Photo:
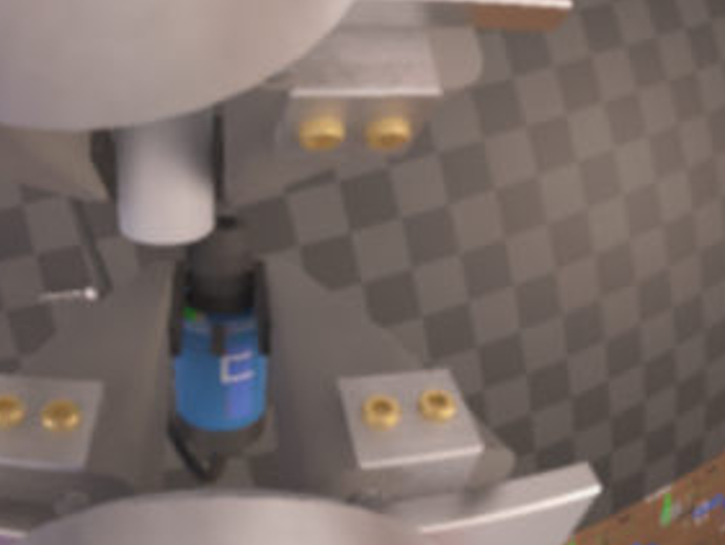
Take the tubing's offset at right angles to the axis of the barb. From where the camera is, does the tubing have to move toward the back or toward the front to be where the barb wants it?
back
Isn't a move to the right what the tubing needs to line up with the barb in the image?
Yes
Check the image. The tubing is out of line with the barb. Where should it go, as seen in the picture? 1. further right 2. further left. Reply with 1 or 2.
1
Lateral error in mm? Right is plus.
-12.0 mm
